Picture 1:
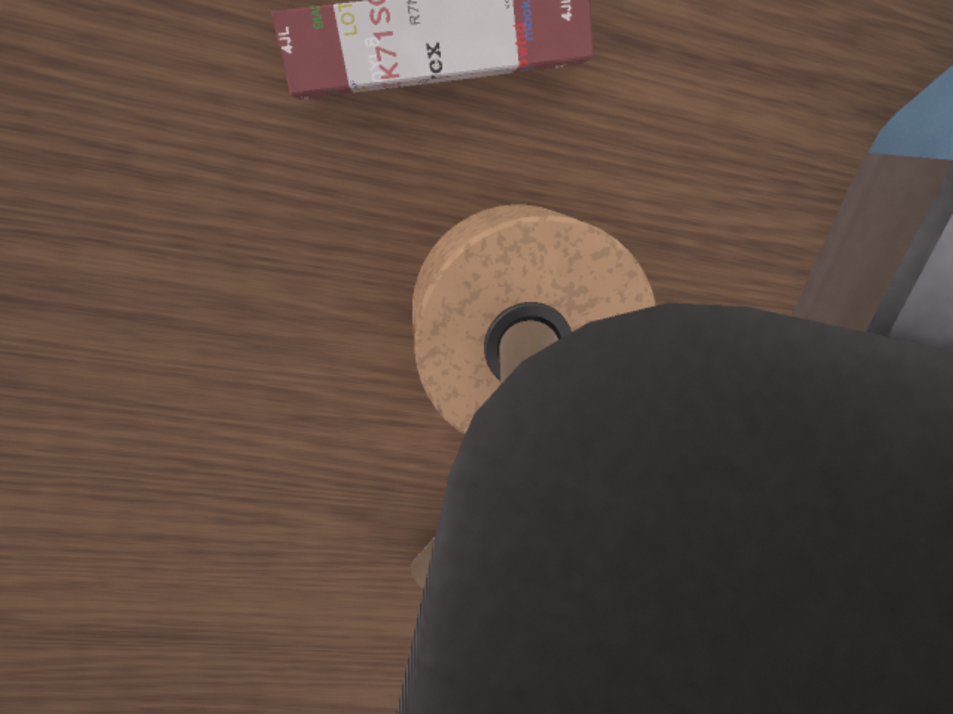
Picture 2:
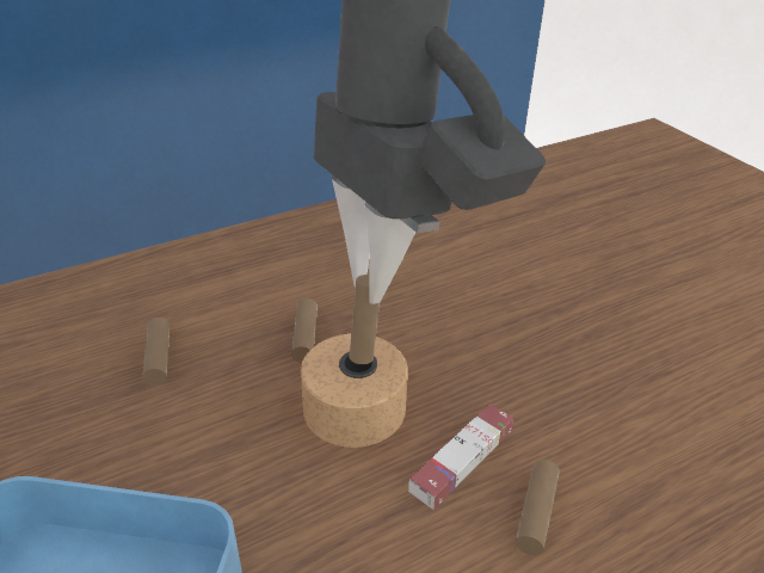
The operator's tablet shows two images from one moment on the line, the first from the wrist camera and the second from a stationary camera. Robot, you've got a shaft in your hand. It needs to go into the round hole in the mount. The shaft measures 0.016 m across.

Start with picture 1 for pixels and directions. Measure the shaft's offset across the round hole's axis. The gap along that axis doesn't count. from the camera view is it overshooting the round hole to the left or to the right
to the left

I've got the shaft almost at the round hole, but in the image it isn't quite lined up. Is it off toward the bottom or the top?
top

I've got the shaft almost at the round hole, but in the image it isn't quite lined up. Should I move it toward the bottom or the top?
bottom

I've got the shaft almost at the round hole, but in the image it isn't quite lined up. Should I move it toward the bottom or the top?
bottom

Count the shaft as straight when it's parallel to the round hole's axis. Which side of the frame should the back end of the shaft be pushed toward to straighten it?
Right

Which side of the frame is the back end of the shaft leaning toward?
Left

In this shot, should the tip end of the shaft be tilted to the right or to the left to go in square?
It should be tilted to the left.
